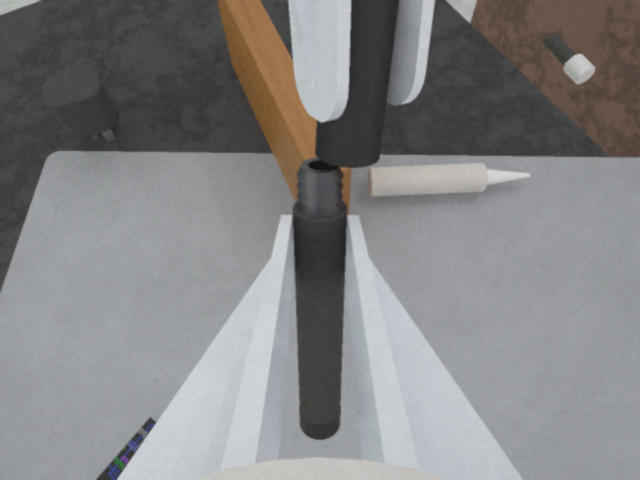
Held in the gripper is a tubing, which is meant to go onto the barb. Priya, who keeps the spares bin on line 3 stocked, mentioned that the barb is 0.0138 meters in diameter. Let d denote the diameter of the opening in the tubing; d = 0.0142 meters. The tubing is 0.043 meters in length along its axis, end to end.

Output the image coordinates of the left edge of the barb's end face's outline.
[301, 164]
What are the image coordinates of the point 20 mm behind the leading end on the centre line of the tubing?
[353, 84]
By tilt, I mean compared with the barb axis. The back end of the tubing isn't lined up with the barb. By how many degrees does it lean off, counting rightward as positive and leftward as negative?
+3.0°
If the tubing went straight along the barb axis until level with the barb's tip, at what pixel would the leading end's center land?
[347, 162]
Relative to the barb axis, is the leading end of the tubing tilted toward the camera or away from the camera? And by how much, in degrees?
toward, 2.2°
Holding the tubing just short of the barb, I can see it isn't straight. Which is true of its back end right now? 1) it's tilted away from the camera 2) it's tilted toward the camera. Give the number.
1
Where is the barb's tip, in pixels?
[320, 165]
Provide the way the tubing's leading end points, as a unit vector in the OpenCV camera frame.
[-0.05, 0.85, 0.52]
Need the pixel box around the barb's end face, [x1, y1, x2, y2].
[301, 157, 338, 173]
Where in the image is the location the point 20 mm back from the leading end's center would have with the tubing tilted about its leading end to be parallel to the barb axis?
[349, 85]
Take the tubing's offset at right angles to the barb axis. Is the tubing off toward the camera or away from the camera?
away from the camera
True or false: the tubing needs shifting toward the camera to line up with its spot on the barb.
True
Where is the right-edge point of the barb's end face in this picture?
[338, 165]
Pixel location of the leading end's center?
[347, 155]
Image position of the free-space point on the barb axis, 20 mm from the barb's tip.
[320, 95]
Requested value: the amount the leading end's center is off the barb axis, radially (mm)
8.0 mm
